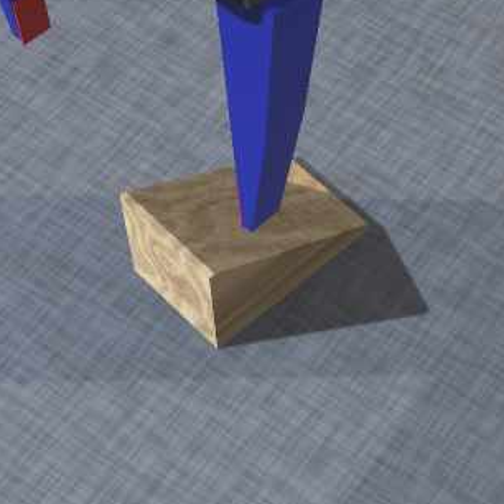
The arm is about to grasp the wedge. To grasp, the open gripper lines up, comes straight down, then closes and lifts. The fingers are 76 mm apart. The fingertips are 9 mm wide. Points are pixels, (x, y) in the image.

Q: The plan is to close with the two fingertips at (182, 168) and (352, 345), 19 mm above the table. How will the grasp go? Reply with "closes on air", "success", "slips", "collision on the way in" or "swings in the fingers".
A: success
